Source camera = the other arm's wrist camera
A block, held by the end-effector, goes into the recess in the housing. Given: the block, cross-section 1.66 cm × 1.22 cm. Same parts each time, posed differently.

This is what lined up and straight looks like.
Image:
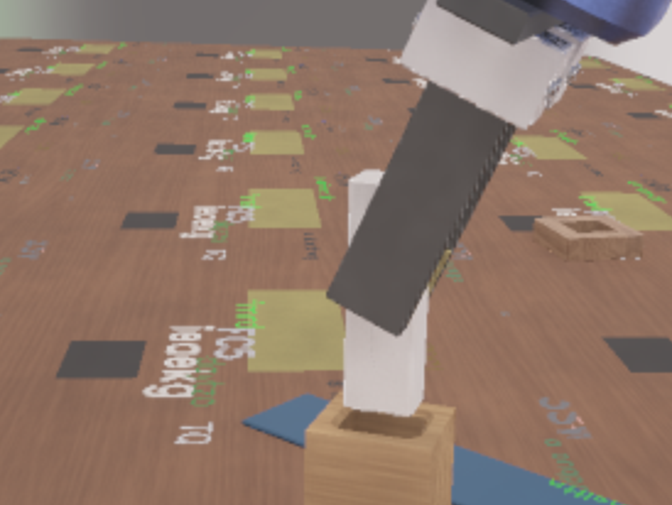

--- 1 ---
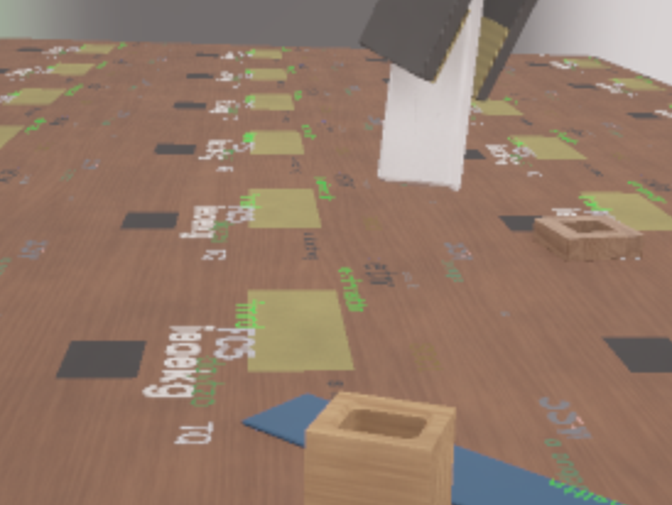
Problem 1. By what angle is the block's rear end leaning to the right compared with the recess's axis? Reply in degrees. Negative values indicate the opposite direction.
+4.9
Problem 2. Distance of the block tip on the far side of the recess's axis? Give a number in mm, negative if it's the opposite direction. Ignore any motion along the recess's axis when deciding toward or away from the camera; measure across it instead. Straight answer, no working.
-3.7
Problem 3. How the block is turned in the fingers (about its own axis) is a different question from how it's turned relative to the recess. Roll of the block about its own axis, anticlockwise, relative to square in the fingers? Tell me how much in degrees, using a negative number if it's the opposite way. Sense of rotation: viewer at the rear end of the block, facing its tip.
+20.8
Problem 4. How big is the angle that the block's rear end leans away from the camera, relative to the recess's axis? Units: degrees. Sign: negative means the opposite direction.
+16.0
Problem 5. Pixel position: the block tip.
[418, 185]
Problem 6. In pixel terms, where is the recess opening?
[382, 419]
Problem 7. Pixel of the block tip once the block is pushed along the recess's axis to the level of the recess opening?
[408, 426]
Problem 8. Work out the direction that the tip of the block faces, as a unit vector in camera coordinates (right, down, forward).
[-0.13, 0.99, -0.03]
